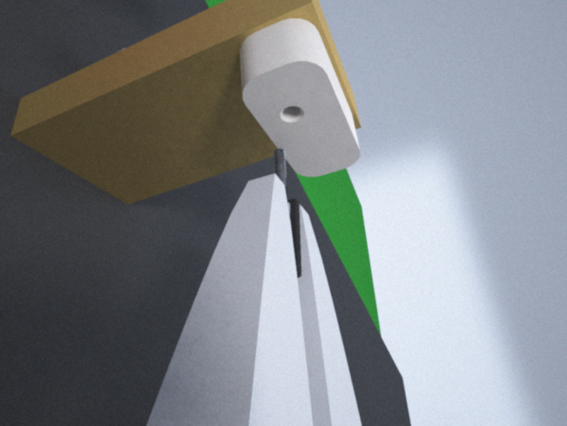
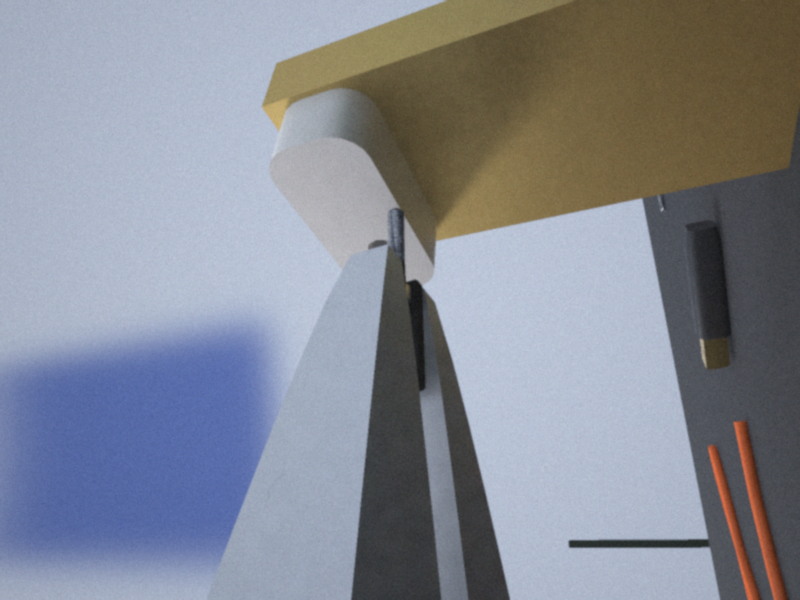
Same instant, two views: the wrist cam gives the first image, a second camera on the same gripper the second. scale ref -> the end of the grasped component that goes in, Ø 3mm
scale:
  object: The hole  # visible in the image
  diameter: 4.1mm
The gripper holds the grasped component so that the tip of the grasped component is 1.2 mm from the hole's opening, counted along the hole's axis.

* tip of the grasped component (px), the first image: (279, 151)
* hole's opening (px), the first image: (292, 114)
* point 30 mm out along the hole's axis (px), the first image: (308, 235)
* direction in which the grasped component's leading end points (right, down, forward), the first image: [-0.01, -0.86, 0.51]
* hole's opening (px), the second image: (381, 248)
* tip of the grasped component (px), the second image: (396, 212)
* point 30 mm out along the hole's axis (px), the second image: (364, 389)
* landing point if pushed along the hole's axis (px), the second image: (396, 207)
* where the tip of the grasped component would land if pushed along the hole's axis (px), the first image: (279, 147)
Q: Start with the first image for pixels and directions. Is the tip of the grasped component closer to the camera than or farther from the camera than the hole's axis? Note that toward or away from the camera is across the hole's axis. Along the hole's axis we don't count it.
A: farther
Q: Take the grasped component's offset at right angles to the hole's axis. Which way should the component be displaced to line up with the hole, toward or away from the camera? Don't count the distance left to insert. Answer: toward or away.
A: toward
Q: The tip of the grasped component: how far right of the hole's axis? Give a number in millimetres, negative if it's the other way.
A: -3.9
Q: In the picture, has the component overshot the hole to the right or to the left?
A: It has overshot to the left.
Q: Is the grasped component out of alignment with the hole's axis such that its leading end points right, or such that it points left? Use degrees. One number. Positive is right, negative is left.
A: 5
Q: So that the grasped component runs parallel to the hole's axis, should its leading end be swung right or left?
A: left
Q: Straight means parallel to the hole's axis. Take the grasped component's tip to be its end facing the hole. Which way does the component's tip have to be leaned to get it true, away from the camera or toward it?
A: Toward
